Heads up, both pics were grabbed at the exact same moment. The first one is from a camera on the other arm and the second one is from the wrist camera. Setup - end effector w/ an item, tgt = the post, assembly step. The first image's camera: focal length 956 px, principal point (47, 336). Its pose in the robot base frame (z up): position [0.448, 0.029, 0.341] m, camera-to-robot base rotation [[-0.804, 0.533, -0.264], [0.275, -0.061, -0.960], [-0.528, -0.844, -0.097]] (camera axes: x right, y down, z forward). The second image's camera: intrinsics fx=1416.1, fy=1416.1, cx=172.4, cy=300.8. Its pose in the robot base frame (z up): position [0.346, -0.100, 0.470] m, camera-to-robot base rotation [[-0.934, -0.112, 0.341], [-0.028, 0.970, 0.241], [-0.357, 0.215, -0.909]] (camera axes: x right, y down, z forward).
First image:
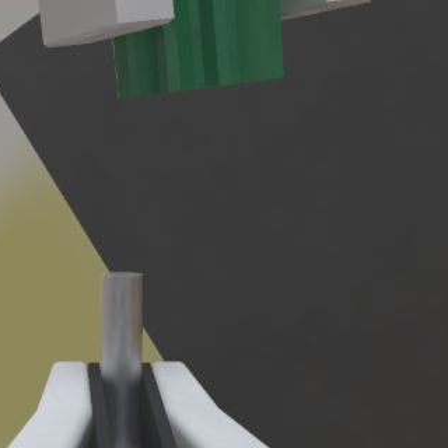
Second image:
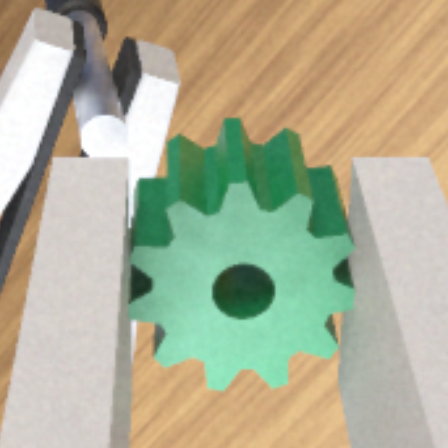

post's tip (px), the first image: (122, 274)
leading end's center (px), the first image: (200, 87)
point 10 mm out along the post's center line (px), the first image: (122, 192)
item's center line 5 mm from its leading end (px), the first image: (196, 45)
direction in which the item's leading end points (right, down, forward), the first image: [0.12, 0.96, 0.24]
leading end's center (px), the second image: (236, 218)
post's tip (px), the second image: (105, 138)
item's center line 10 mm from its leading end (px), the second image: (241, 267)
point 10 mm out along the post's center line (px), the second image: (113, 174)
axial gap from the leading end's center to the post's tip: 22.6 mm
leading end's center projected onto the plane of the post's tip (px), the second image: (201, 131)
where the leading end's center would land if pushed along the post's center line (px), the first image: (196, 270)
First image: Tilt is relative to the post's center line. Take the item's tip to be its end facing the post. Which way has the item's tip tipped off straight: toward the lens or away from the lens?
Away from the lens, by 4°.
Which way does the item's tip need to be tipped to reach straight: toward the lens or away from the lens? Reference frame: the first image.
Toward the lens, by 4°.
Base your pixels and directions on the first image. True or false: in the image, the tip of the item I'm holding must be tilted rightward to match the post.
False
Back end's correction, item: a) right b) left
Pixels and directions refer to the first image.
a
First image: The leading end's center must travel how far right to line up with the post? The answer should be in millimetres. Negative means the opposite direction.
-9.2
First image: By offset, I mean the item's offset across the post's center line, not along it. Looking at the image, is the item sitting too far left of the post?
No
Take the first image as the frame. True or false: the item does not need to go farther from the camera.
True
